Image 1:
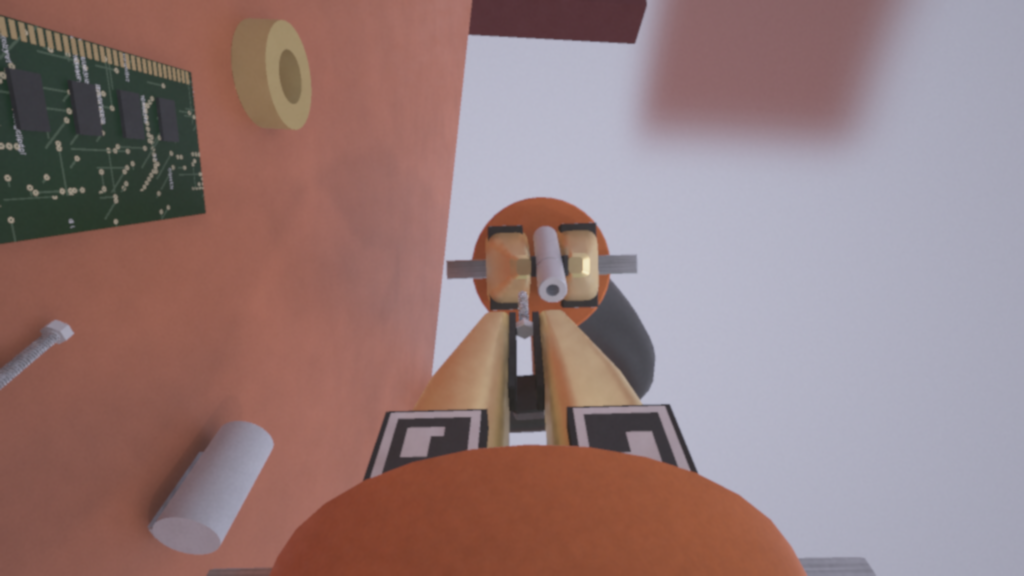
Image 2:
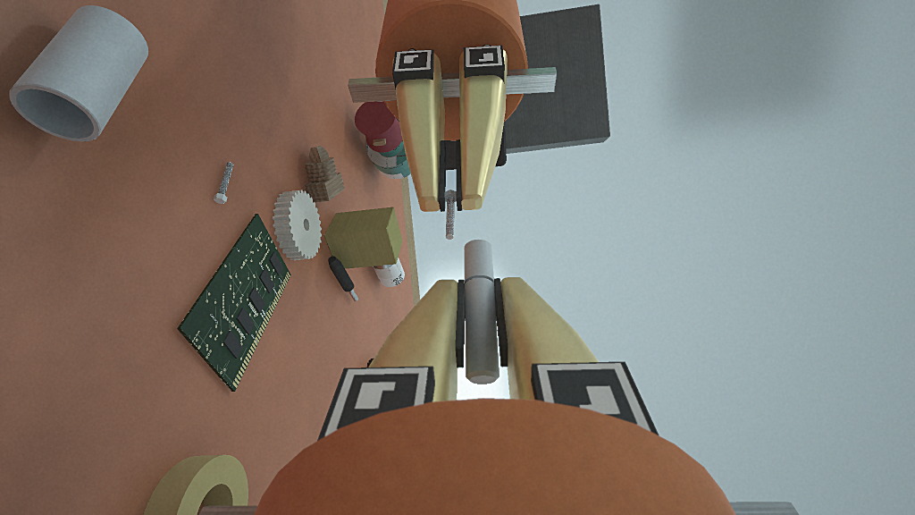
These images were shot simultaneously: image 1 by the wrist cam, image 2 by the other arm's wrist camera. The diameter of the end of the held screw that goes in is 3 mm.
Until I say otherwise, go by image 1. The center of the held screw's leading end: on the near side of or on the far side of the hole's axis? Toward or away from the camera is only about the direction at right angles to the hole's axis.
near side

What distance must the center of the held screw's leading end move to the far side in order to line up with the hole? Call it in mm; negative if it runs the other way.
+3

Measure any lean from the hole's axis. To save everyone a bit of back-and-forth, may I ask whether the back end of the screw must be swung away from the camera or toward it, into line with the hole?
Away

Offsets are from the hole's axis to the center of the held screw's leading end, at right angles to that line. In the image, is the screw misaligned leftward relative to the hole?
Yes

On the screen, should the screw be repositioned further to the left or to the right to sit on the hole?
It should be repositioned further to the right.
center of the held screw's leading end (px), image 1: [522, 295]
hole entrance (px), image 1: [552, 290]
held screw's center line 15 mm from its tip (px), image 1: [523, 318]
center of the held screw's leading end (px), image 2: [449, 237]
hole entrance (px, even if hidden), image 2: [478, 247]
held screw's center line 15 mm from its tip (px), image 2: [450, 206]
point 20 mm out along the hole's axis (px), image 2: [476, 203]
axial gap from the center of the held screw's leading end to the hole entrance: 7 mm
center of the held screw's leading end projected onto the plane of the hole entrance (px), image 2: [449, 252]
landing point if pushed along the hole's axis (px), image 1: [522, 285]
